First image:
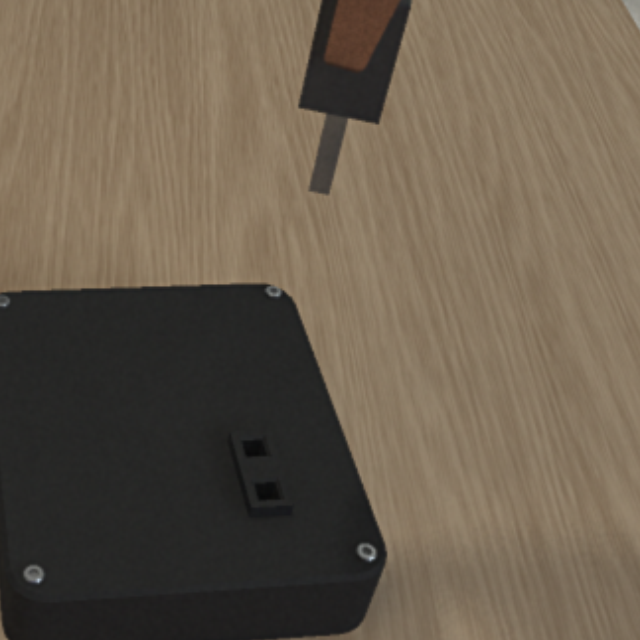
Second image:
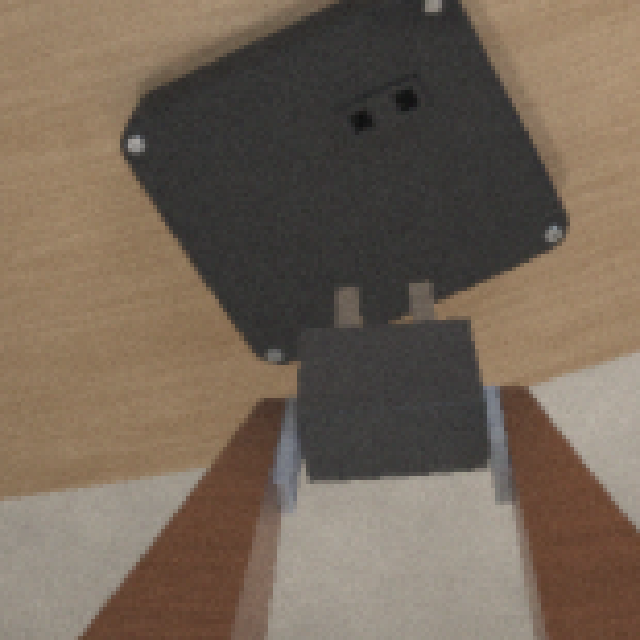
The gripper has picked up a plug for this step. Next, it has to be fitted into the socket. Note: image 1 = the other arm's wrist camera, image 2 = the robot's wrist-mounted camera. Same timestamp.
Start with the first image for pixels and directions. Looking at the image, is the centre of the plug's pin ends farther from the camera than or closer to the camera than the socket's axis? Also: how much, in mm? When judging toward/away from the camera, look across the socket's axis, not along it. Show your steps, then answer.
The first image: tip at (324, 167), socket at (261, 467)
The second image: tip at (384, 294), socket at (383, 112)
Let g be the gap along the axis, d the offset away from the first image's camera, and s the offset to the right in the first image
s ≈ -2.2 mm
In the first image it looks 53.6 mm out along the axis: 0.67 g + 0.75 d = 53.6
In the second image it looks -2.5 mm across the axis (right is positive): -1.0 d + 0.02 s = -2.5
Solving: g = 77.3 mm, d = 2.5 mm
Answer: Farther, 2.5 mm

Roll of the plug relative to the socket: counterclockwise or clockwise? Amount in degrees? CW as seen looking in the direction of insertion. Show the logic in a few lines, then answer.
Across its tip, its midline runs from (313, 165) to (334, 170)
Matched to the socket, that would run from (314, 168) to (333, 167)
So it's rolled about 23° clockwise
Answer: Clockwise, 23°

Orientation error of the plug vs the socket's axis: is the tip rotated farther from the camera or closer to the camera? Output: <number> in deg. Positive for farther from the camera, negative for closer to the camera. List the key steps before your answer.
Tip at (324, 167)
10 mm back along its center line: (335, 120)
If it were straight, that would be at (335, 120)
The difference has a component of 0.0 px farther from the camera
At about 3.18 px/mm, that's 0.0 / 3.18 = 0.0 mm
Its tail end leans asin(0.0 / 10) = 0° that way
Answer: 0
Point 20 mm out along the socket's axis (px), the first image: (277, 404)
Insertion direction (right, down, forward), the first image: [-0.07, 0.75, 0.66]
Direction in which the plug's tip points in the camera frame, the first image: [-0.07, 0.75, 0.66]
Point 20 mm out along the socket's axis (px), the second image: (386, 145)
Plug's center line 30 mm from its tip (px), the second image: (391, 401)
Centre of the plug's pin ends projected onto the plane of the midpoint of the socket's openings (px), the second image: (373, 121)
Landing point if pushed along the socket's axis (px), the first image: (253, 456)
